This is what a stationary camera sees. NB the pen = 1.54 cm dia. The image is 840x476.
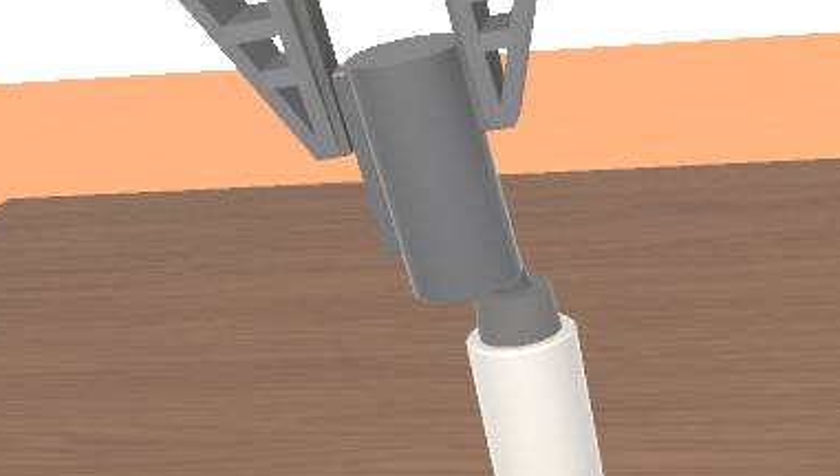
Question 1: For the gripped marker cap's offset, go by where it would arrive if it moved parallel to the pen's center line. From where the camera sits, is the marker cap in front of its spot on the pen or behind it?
in front
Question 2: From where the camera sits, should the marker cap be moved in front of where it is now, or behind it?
behind
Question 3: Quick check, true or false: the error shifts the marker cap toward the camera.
True
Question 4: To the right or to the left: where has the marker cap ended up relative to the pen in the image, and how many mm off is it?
To the left, 7 mm
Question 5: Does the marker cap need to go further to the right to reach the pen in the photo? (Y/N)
Y
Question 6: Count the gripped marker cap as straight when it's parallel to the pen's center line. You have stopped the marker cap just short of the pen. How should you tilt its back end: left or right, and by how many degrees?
Right, 4°
